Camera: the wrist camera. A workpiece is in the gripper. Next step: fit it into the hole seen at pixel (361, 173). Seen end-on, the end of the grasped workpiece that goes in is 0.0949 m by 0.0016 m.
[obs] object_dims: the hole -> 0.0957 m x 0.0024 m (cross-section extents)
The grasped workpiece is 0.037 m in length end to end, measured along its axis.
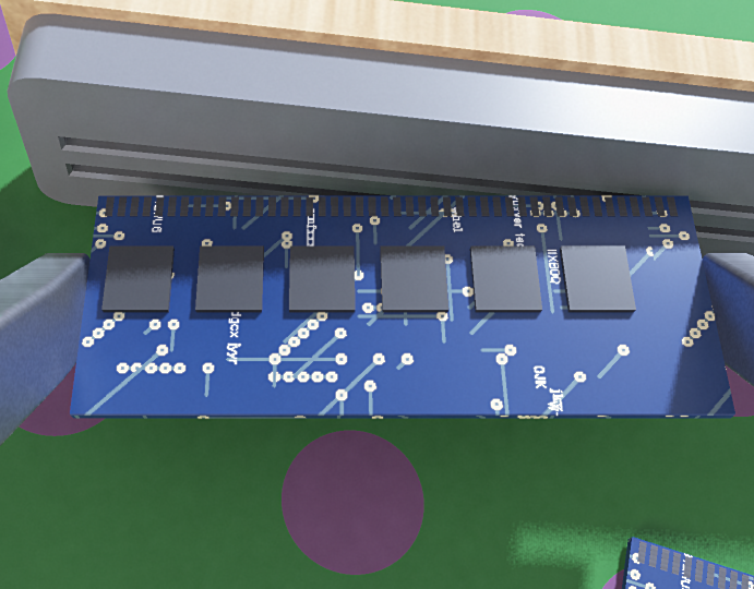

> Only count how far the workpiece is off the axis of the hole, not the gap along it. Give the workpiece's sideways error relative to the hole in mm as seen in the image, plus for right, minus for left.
+5 mm
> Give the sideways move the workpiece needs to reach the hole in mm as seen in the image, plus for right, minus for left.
-5 mm
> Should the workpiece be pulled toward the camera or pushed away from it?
pulled
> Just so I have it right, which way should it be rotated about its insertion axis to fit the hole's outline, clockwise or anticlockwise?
Clockwise
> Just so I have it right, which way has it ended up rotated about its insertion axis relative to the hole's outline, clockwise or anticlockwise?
Anticlockwise
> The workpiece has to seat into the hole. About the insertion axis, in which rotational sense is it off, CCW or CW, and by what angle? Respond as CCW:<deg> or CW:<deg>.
CCW:6
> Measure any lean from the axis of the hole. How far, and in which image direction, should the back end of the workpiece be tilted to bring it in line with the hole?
3° to the left
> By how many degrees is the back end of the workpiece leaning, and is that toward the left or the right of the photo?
3°, toward the right.
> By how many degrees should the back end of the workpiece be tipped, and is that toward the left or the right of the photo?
3°, toward the left.
